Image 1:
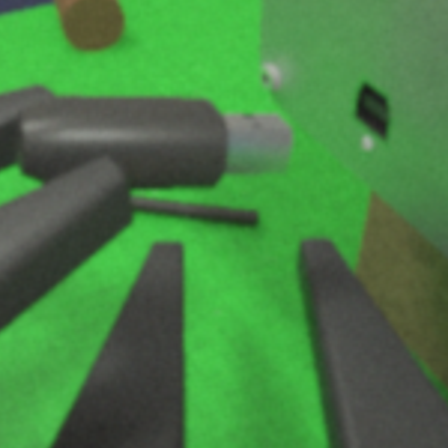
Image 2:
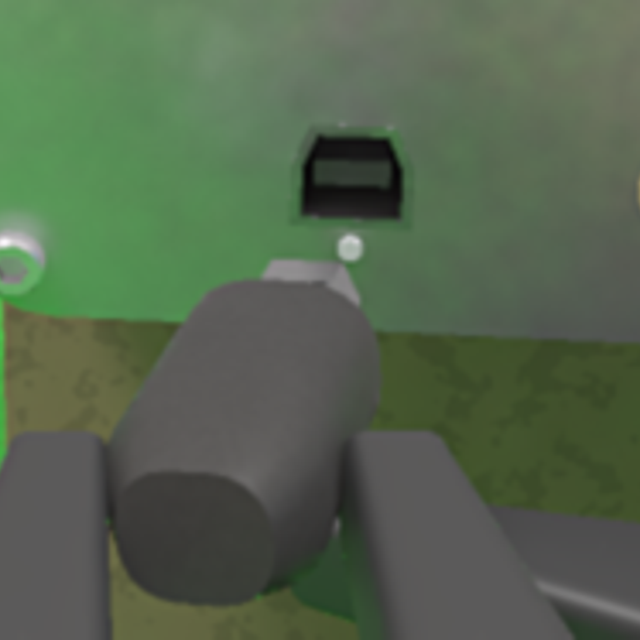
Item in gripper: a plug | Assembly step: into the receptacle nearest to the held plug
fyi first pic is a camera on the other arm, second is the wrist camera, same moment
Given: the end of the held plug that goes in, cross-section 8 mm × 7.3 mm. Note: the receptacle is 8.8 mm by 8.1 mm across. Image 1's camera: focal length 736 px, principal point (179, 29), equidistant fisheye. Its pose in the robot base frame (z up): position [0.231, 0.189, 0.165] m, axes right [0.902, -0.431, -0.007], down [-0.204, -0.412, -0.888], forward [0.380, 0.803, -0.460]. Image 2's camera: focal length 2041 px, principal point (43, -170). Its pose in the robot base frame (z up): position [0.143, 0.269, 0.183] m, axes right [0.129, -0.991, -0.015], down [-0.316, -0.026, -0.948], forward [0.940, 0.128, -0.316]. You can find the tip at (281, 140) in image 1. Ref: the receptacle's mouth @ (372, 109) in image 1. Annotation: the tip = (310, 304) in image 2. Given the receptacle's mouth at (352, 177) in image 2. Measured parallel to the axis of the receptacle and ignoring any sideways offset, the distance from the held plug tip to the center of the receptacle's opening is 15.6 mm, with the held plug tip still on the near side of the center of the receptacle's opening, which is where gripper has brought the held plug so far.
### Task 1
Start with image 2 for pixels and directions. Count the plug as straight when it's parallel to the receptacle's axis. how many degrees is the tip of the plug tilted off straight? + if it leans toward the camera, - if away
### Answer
-12°

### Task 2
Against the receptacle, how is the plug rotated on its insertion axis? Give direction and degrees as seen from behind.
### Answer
Anticlockwise 6°

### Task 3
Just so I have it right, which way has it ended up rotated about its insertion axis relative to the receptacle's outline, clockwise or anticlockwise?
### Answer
Anticlockwise

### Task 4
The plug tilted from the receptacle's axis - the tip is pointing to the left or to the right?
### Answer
right

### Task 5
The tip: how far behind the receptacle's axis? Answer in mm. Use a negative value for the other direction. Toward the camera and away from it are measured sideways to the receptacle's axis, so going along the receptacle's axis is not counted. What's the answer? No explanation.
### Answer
2.9

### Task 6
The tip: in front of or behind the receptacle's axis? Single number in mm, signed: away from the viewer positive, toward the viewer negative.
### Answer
2.9
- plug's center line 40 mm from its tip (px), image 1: (28, 142)
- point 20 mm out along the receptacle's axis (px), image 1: (271, 144)
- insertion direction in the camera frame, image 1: [0.89, -0.21, 0.40]
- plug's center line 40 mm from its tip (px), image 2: (198, 529)
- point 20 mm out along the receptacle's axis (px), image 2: (360, 301)
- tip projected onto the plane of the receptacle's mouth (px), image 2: (307, 208)
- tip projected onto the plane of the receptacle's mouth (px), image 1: (356, 114)

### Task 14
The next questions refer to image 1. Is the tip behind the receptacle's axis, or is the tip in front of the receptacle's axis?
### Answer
behind
